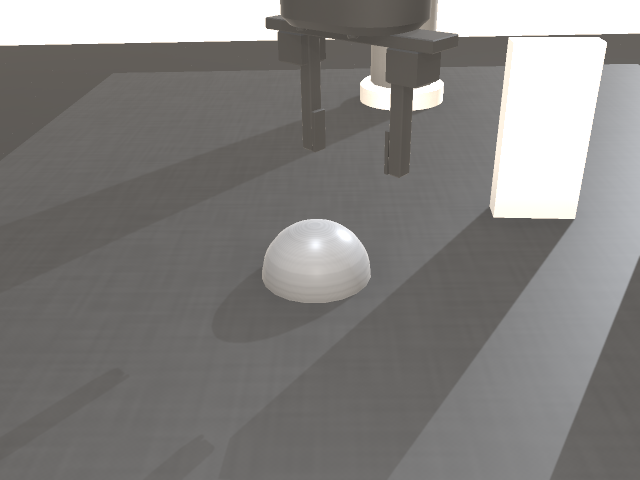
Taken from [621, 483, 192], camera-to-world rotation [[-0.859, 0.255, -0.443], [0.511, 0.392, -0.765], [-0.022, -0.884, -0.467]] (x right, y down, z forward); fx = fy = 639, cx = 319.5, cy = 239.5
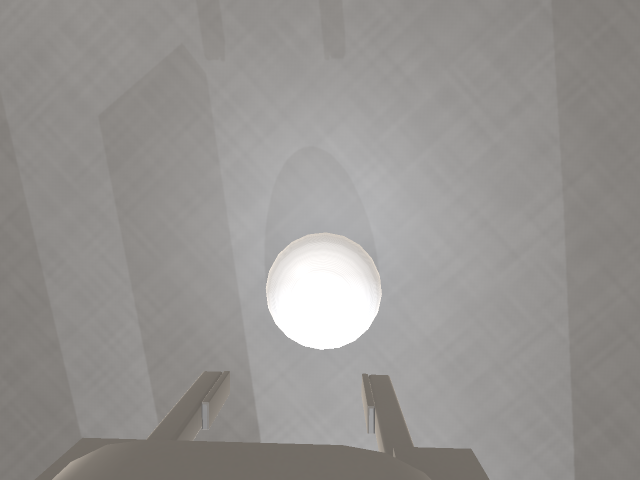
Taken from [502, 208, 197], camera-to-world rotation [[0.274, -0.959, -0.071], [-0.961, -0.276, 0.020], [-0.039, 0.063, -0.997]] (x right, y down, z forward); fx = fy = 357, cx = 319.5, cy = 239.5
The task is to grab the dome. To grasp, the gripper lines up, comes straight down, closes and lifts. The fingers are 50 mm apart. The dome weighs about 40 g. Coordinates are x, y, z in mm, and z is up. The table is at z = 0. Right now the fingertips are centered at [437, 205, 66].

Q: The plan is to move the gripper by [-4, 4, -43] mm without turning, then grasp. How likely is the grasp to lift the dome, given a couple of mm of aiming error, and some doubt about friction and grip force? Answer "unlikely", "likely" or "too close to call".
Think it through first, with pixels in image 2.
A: Open fingertips: [244, 347] and [344, 349]
Their height above the table: 23 mm
Way in: clear.
The fingers overlap it by 2 mm from their tips.
They only catch its edge, so the first finger pushes it aside.
Answer: unlikely

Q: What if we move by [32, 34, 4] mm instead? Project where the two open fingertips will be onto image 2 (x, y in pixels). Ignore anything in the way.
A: [160, 280] and [296, 282]

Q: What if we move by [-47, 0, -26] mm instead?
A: [220, 450] and [328, 453]

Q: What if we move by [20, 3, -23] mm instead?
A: [251, 314] and [364, 315]

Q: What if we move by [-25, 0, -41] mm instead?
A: [241, 390] and [341, 392]
